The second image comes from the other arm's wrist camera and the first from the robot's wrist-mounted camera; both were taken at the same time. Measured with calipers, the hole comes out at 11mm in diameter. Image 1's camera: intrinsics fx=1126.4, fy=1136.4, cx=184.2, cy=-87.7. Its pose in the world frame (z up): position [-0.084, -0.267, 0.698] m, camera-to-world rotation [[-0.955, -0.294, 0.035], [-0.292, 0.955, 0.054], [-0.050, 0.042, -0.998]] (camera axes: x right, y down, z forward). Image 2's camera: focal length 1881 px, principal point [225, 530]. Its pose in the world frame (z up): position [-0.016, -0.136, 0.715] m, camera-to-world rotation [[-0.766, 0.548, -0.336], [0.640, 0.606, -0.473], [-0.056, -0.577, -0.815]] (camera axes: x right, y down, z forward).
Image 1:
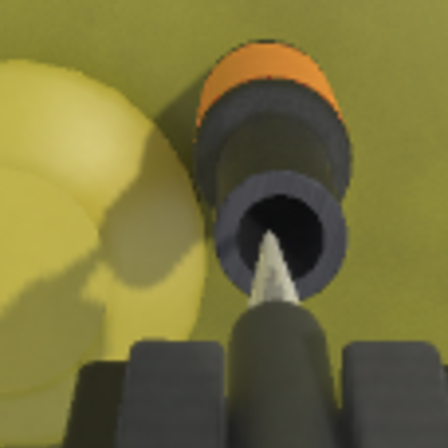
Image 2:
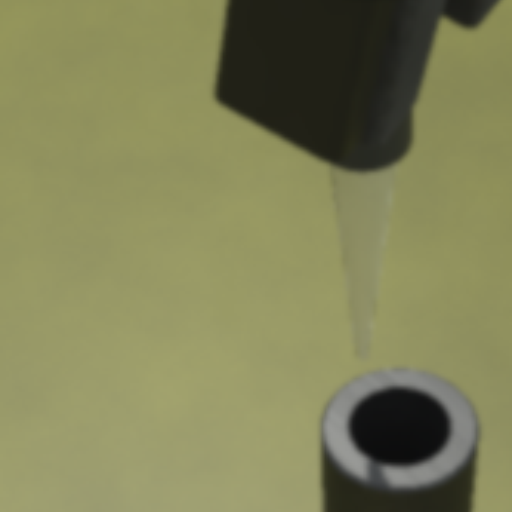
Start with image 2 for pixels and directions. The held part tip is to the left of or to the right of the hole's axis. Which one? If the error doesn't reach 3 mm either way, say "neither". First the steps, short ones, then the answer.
Tip at [361, 355], hole at [399, 426]
Gap along the axis ≈ 10.9 mm
Pushed straight in, it lands at [361, 423]
Its miss has a component of 38.2 px to the left
Scale that way ≈ 9.55 px/mm
Offset = 38.2 / 9.55 = 4.0 mm
=> Left
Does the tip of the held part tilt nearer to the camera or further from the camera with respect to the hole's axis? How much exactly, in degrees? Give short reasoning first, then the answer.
If it were straight, the held part would be seen about 41° from end-on
It's seen about 41° from end-on
Its rear end leans 41 - 41 = 0°
=> 0°
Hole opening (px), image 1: [280, 238]
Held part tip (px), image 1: [269, 238]
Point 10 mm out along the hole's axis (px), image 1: [283, 267]
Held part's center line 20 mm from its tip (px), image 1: [274, 306]
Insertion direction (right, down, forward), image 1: [0.05, -0.04, 1.00]
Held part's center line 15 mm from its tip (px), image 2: [362, 252]
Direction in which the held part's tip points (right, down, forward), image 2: [0.06, 0.58, 0.81]
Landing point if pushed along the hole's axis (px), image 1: [267, 209]
